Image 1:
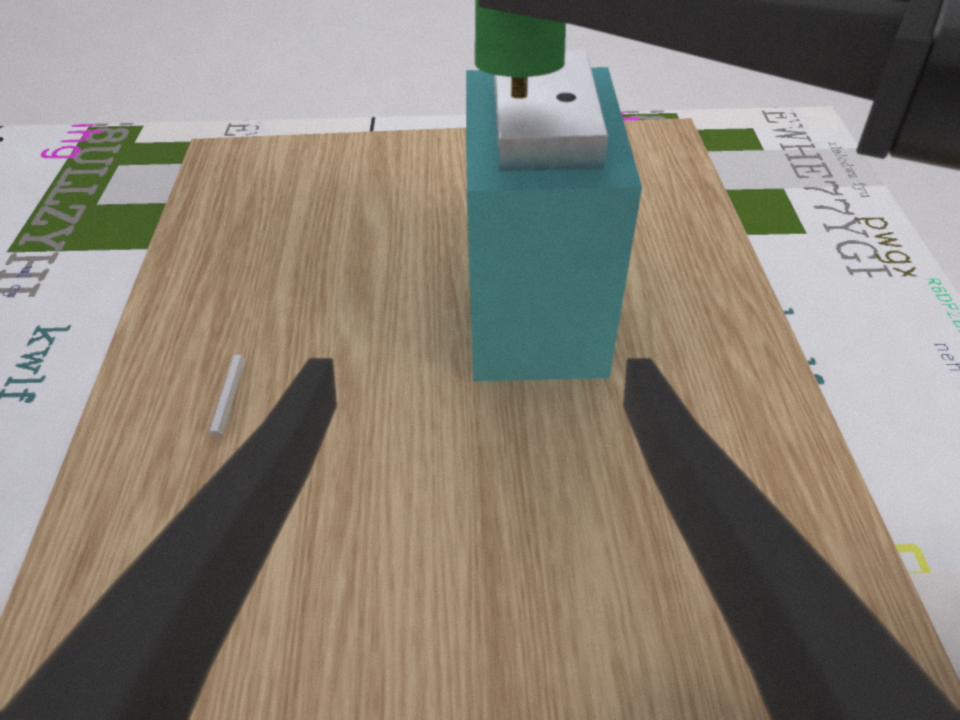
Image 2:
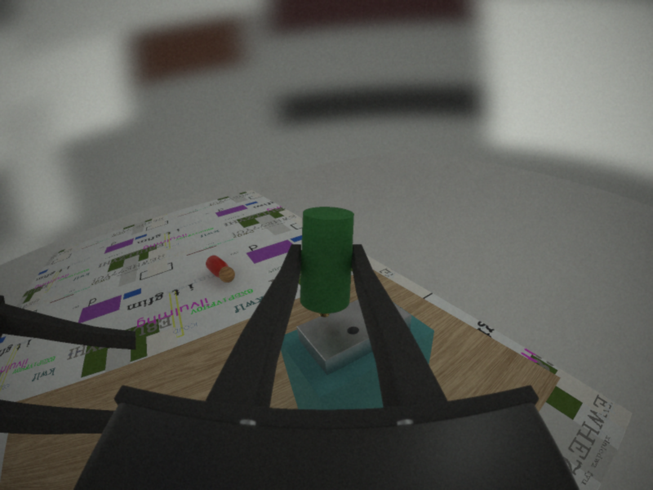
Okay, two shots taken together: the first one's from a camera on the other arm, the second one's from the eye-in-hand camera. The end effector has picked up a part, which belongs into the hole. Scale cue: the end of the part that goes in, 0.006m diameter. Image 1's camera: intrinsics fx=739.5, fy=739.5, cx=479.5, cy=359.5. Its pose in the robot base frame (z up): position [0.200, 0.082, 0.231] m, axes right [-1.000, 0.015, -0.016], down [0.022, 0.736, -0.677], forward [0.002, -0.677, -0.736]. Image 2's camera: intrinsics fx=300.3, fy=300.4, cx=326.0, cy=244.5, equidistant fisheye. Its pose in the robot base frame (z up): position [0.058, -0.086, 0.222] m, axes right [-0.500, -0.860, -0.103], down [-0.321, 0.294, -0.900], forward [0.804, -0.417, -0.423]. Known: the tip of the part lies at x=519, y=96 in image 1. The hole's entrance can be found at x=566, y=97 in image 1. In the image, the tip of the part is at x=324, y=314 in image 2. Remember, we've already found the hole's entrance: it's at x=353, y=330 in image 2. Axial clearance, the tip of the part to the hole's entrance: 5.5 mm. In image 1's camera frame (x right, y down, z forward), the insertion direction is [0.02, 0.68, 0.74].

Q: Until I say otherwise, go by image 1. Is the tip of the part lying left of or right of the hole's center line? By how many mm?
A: 15.7 mm left
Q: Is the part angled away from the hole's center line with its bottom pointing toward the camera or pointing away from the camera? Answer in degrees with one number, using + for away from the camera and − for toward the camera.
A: -9.1
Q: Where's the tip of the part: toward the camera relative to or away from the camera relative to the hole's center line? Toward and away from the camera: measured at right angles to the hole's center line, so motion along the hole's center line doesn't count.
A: Toward
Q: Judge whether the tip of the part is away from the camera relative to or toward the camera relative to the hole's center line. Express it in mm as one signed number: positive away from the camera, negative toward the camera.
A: -10.5
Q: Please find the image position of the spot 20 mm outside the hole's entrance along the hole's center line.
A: x=570, y=38
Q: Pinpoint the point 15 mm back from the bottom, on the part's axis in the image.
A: x=519, y=48
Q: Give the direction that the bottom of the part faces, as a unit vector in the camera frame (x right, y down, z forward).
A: [0.01, 0.79, 0.62]
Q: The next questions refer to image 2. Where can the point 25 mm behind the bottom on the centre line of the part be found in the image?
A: x=325, y=277
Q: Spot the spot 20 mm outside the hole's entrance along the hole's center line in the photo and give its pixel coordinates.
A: x=351, y=302
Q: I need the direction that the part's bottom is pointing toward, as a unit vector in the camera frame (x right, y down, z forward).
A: [-0.04, 0.93, 0.36]
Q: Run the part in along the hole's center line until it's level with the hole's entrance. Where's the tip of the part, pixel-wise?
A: x=325, y=321
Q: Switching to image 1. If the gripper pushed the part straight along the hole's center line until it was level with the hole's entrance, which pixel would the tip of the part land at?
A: x=518, y=111
